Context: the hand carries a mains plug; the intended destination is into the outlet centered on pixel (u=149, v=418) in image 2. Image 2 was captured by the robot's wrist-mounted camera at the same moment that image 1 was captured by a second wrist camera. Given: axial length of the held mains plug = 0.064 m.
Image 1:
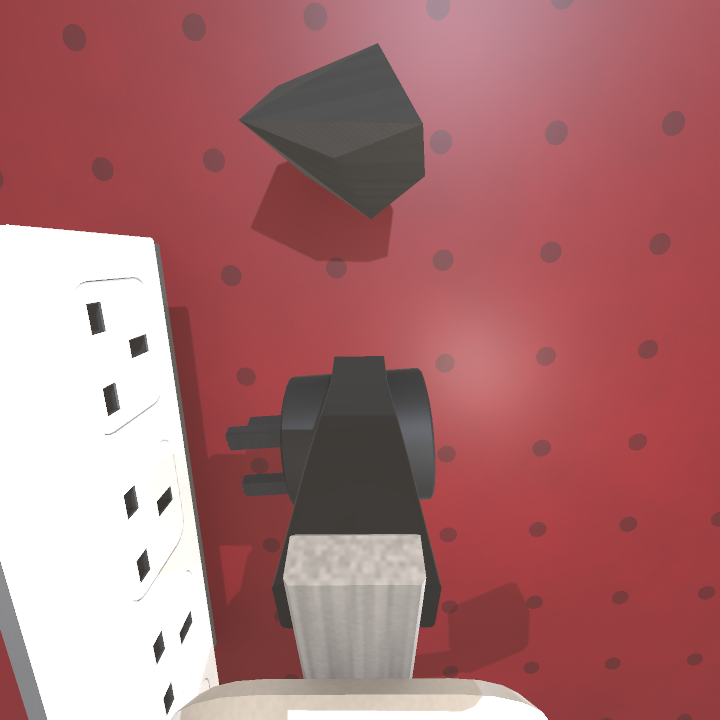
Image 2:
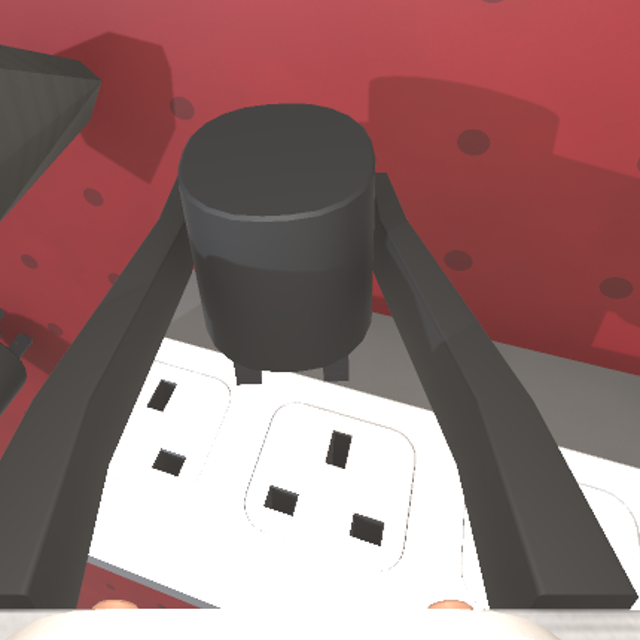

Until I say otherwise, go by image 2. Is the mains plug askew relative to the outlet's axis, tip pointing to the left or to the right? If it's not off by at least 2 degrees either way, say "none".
Right

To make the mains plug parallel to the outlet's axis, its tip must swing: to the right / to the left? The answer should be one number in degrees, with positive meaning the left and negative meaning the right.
2.6

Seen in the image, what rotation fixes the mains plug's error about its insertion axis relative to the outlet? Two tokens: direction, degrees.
clockwise 17.7

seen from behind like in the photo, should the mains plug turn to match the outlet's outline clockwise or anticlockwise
clockwise

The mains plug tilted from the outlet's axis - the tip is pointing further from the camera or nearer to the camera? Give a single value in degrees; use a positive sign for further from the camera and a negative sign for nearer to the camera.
-1.2
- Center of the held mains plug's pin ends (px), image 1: x=243, y=442
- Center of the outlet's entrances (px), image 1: x=125, y=351
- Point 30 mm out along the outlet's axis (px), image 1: x=229, y=349
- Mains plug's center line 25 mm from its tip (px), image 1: x=314, y=438
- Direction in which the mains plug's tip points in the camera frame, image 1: [-1.00, 0.07, 0.03]
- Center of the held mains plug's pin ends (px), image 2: x=292, y=345
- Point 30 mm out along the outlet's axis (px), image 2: x=134, y=351
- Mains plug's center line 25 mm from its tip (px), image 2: x=286, y=279
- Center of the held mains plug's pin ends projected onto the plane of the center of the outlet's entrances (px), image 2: x=292, y=401
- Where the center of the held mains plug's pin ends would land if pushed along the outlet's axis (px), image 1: x=171, y=444

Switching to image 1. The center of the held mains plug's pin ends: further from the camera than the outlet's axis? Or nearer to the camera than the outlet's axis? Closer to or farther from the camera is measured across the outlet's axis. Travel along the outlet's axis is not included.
Further

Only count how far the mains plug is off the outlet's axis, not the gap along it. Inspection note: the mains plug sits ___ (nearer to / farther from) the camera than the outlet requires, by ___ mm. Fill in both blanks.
Farther from, 29 mm
